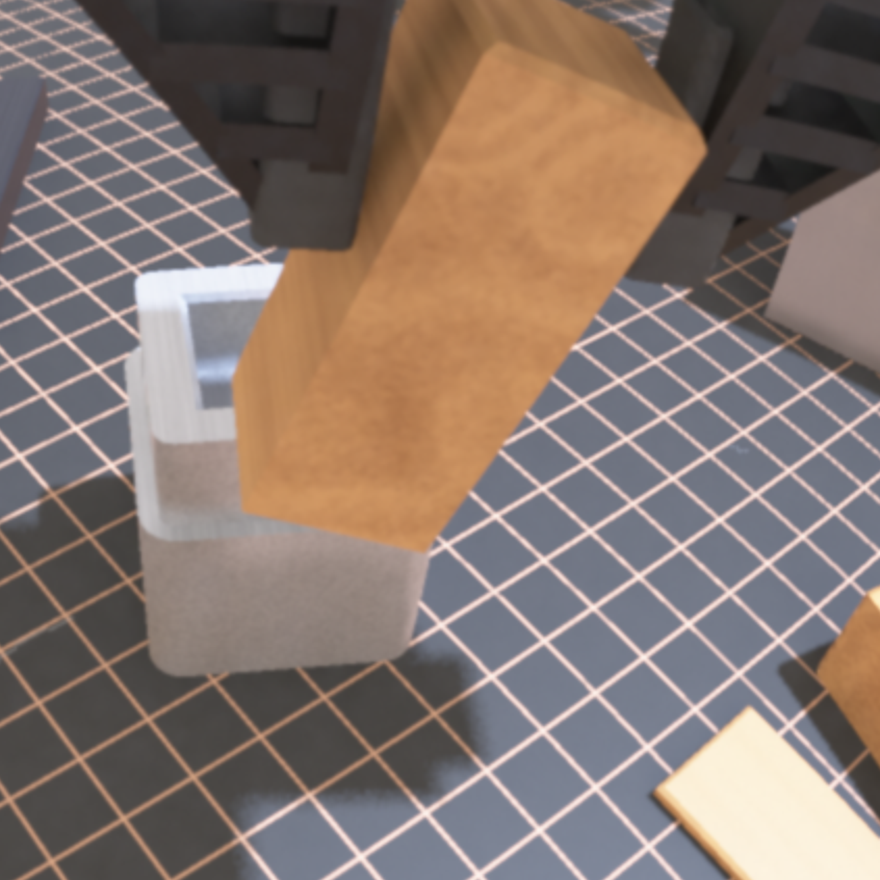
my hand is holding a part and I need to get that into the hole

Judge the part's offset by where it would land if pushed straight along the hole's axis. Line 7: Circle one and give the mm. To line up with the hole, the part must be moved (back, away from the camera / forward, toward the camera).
Back, away from the camera, 23.2 mm
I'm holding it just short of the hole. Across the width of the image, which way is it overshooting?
To the right.
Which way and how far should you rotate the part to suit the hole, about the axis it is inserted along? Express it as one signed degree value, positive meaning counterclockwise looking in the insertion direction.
+4°
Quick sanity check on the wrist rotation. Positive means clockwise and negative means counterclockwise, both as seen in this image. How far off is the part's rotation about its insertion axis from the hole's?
4°
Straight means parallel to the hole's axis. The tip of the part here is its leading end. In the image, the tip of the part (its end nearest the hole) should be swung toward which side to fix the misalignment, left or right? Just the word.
right
